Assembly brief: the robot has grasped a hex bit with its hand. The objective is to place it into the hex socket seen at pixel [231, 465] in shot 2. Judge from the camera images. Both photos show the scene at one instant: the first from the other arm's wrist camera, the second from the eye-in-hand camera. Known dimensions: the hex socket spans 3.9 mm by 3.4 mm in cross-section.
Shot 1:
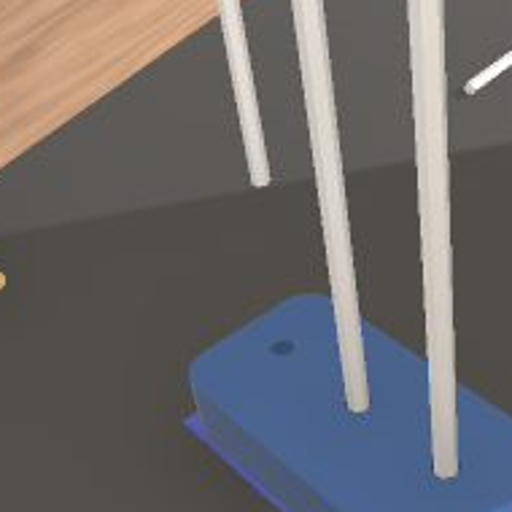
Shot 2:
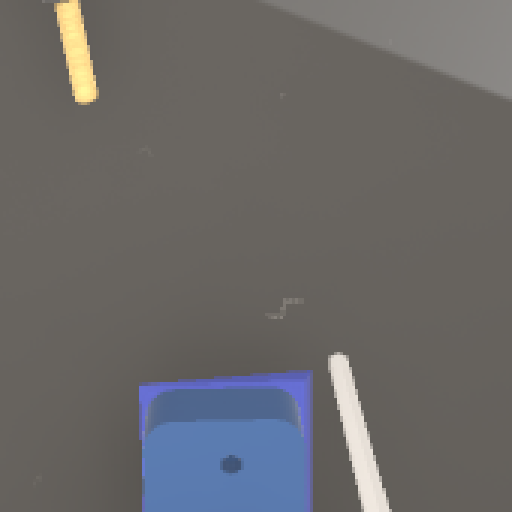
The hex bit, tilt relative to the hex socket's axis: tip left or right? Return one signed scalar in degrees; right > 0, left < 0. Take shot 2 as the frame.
0.0
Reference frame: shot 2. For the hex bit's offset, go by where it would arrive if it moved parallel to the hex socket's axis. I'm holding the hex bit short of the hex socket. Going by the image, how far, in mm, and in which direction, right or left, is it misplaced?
20.7 mm, right
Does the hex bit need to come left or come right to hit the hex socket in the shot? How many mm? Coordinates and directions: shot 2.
Left, 20.7 mm
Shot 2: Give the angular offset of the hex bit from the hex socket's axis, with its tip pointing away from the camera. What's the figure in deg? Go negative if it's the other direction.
0.0
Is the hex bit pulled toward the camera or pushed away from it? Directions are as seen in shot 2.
pulled
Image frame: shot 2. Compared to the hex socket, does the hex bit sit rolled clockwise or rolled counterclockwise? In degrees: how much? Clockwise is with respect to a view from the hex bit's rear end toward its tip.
Hard to tell from this view: somewhere between 25.0 deg clockwise and 13.0 deg counterclockwise. I'd look again from closer, or from another side.
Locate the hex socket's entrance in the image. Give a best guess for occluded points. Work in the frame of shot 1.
(282, 346)
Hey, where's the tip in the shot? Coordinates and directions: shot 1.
(261, 182)
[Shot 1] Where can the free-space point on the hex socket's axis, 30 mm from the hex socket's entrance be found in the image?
(253, 194)
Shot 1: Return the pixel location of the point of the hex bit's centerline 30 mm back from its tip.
(232, 22)
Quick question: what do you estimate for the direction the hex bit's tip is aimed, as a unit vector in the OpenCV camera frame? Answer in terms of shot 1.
[0.17, 0.69, 0.70]
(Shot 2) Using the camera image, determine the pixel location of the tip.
(338, 361)
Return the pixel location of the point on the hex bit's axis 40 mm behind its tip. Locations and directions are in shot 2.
(372, 496)
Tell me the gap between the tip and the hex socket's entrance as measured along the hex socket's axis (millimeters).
11.8 mm
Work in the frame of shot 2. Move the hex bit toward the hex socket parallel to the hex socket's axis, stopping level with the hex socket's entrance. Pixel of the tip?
(330, 331)
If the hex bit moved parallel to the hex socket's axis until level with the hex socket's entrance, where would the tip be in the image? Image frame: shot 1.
(271, 235)
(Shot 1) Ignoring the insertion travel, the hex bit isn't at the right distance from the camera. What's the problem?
It's too far from the camera.
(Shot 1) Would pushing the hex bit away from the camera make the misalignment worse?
Yes
